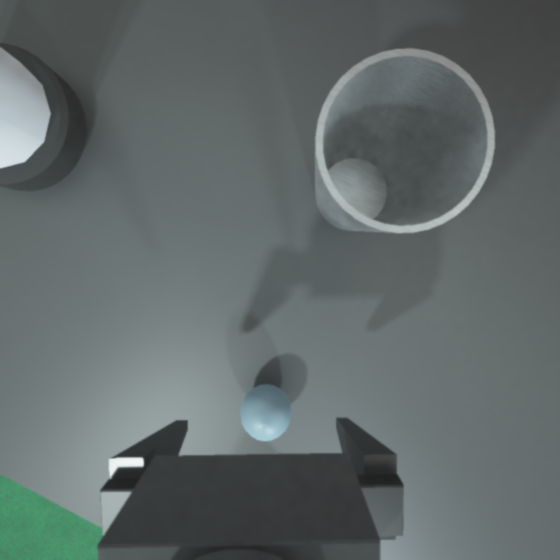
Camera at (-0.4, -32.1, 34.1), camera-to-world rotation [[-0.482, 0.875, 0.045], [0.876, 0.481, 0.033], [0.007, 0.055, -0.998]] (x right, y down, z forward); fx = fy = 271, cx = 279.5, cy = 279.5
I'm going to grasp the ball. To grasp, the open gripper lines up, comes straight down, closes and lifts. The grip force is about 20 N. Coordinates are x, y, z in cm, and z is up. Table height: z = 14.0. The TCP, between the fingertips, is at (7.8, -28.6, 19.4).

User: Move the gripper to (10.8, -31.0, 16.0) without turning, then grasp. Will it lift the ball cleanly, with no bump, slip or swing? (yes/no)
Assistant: no

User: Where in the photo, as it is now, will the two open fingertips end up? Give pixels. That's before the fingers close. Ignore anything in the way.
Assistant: (152, 416) and (274, 414)
